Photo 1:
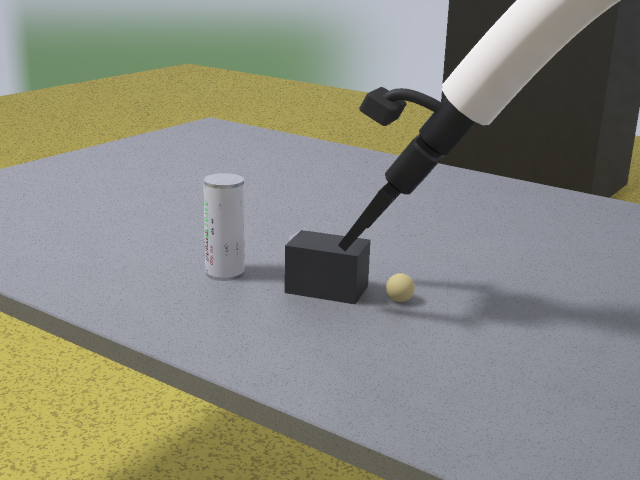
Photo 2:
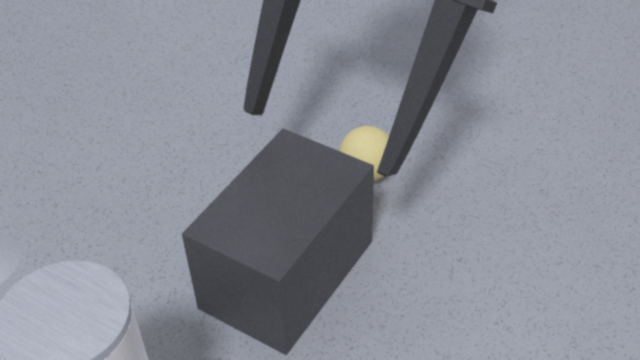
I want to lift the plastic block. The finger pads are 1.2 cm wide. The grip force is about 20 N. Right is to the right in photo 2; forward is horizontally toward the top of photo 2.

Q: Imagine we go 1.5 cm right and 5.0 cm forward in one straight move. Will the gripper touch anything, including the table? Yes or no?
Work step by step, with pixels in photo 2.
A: Path of the gripper's tip: (316, 142) to (342, 85)
Height above the table: 8.1 cm to 8.1 cm
Nothing is in the way.
Answer: No
